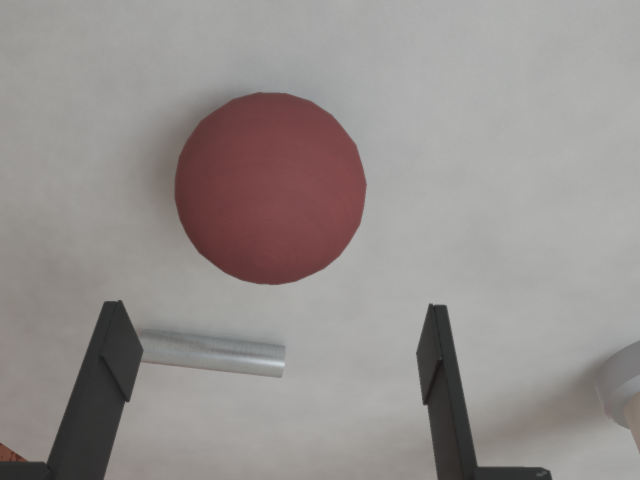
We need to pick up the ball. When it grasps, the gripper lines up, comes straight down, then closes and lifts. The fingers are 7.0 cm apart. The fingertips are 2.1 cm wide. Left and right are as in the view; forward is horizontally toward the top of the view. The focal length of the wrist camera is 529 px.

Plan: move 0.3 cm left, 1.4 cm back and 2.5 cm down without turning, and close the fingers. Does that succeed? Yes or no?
No

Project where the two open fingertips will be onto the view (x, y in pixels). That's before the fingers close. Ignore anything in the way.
[155, 281] and [392, 283]
